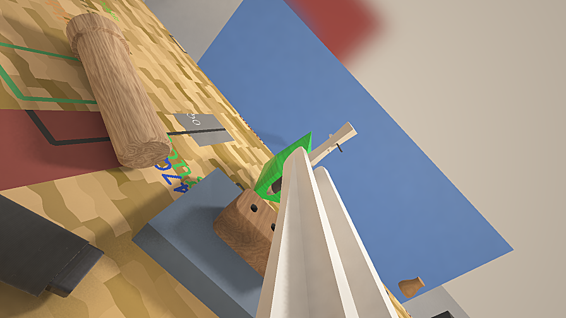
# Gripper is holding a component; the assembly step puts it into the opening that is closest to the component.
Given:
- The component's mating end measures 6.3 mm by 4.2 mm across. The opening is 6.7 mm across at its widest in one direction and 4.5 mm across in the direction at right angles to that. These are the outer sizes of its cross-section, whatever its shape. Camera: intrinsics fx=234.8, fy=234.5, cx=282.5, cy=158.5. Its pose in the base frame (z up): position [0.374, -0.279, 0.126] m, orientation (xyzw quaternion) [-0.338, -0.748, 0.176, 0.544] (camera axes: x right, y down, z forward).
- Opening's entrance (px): (254, 208)
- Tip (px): (267, 193)
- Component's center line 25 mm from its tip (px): (297, 170)
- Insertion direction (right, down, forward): [-0.69, 0.63, 0.35]
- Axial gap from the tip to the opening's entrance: 0.0142 m
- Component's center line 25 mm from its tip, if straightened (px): (296, 168)
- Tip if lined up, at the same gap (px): (269, 195)
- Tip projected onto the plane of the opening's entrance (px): (252, 206)
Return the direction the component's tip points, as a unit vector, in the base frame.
[0.00, -0.05, -1.00]
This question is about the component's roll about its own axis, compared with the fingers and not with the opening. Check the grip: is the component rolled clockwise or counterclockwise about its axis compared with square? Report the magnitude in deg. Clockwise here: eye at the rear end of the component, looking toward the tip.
Unclear from this view: somewhere between 15 deg clockwise and 28 deg counterclockwise. A closer look or another angle would help.
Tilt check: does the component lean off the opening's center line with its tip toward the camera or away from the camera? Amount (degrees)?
0 deg
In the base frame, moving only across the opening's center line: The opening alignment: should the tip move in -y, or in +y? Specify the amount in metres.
0.0014 m +y
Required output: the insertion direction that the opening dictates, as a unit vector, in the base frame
[0.00, 0.00, -1.00]
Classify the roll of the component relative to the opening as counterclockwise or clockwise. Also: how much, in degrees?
Can't tell exactly from this view: somewhere between 0 deg and 42 deg counterclockwise. A closer look or another angle would help.
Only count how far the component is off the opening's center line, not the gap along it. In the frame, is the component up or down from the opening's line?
It's up from the line in the frame.
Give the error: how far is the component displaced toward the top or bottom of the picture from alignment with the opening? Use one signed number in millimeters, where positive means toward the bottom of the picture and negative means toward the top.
-1.4 mm
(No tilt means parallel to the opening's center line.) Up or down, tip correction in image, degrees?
Down 3°
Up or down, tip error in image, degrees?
Up 3°
